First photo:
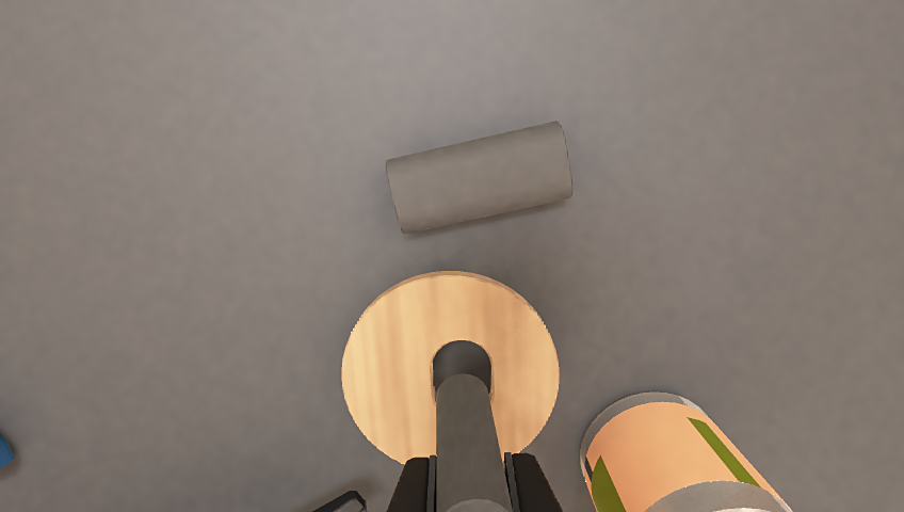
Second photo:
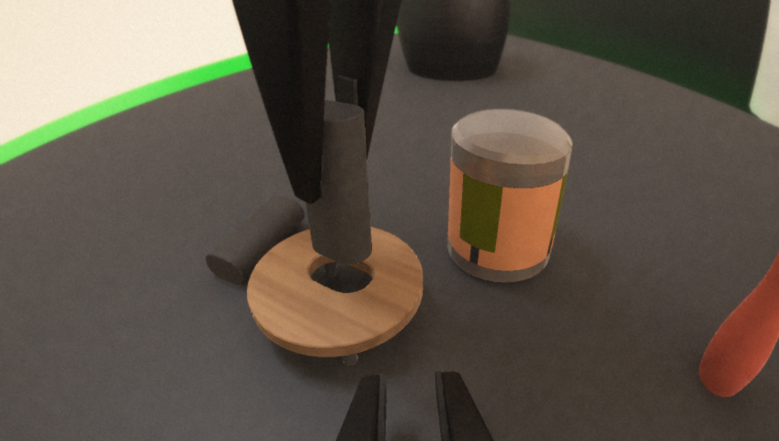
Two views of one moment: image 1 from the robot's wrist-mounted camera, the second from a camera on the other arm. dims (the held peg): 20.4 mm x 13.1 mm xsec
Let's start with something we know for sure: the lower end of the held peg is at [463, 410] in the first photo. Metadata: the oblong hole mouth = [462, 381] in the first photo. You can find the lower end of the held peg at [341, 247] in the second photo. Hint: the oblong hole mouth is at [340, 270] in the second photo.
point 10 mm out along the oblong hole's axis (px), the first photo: [462, 399]
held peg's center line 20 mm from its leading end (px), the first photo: [468, 459]
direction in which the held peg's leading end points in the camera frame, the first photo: [-0.02, -0.25, 0.97]
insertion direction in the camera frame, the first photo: [0.02, -0.25, 0.97]
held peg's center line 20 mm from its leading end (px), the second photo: [335, 192]
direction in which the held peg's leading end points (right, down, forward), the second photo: [0.03, 0.83, 0.56]
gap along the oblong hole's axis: 11.0 mm
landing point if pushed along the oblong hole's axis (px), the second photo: [345, 273]
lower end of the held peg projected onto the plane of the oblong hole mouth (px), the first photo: [462, 389]

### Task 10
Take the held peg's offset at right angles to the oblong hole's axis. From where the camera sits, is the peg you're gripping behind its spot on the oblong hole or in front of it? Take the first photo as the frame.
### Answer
Behind

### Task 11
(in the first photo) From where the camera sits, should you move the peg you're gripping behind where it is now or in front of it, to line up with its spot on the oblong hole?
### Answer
In front

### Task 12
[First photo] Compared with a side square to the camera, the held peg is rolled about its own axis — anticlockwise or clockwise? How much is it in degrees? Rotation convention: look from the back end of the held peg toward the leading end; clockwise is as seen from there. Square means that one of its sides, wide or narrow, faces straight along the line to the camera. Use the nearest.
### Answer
2.5° clockwise

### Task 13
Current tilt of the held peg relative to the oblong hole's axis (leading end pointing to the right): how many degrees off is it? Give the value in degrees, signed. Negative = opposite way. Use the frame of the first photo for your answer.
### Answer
-2.0

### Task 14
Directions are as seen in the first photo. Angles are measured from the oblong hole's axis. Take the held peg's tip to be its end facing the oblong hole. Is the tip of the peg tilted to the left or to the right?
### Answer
The tip is tilted to the left.
